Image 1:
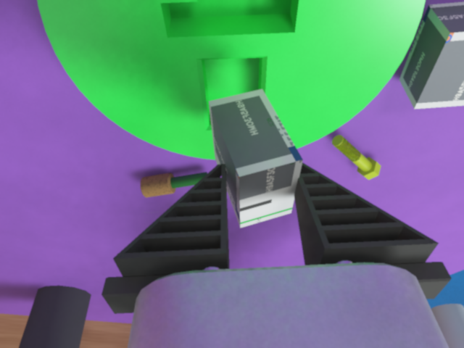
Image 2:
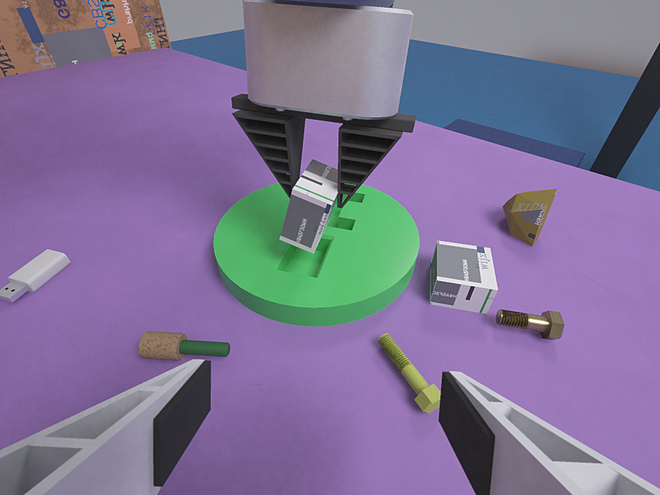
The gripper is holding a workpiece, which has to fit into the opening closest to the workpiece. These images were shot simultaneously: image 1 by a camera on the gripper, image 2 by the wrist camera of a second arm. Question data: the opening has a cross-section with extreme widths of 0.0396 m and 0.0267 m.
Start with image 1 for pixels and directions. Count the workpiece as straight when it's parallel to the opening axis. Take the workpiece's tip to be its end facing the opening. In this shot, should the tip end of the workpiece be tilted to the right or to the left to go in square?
It should be tilted to the right.
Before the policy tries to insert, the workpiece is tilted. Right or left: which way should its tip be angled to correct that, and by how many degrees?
Right, 16 degrees
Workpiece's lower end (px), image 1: (236, 126)
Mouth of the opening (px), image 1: (233, 97)
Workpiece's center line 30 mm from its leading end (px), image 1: (259, 178)
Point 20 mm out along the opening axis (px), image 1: (234, 126)
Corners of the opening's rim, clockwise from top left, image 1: (201, 62), (262, 60), (259, 125), (209, 127)
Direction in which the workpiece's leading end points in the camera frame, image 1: [-0.30, -0.76, 0.58]
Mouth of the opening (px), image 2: (305, 251)
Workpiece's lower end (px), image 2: (305, 229)
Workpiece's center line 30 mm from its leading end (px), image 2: (317, 193)
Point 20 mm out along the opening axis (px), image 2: (304, 228)
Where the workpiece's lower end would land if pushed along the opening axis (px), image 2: (306, 252)
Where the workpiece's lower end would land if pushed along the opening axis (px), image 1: (235, 97)
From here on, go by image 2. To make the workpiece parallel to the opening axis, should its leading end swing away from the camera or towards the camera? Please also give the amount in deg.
Towards, 6°
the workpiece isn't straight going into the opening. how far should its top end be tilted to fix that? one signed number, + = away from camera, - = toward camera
+6°
